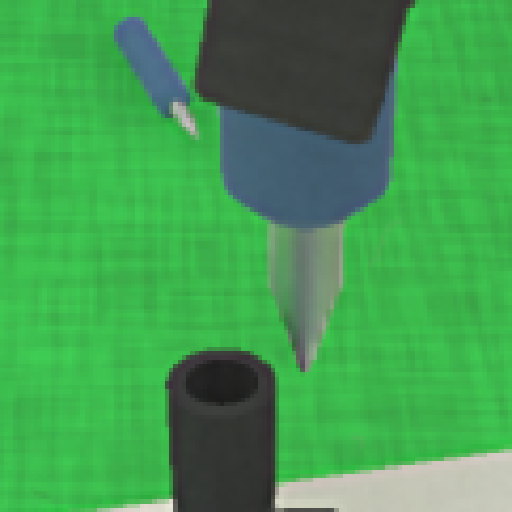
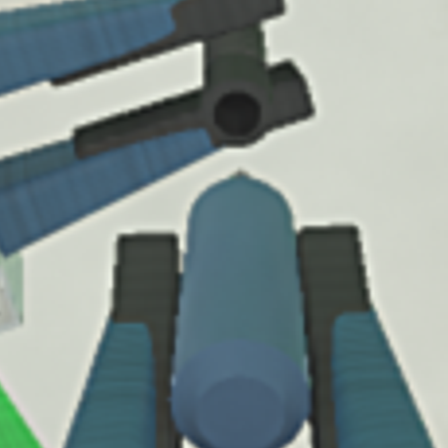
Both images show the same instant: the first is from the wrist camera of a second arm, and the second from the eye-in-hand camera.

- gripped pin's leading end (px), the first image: [304, 369]
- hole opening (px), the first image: [221, 381]
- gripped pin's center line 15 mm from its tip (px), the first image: [306, 180]
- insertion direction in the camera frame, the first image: [0.00, 0.74, 0.67]
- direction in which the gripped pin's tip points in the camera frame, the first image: [0.01, 0.73, 0.69]
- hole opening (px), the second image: [237, 114]
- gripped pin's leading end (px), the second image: [240, 171]
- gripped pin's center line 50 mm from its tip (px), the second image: [240, 402]
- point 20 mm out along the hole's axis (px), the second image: [240, 181]
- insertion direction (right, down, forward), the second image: [-0.03, -0.39, 0.92]
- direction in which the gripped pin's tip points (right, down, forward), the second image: [-0.01, -0.38, 0.93]
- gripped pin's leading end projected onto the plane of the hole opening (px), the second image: [240, 165]
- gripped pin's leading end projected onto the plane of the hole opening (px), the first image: [304, 391]
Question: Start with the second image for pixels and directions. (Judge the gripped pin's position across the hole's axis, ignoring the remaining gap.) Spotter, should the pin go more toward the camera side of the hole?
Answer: Yes
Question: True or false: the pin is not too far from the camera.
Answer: False
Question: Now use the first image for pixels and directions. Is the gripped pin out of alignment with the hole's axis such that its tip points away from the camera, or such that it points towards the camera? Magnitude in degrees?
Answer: away, 1 degree
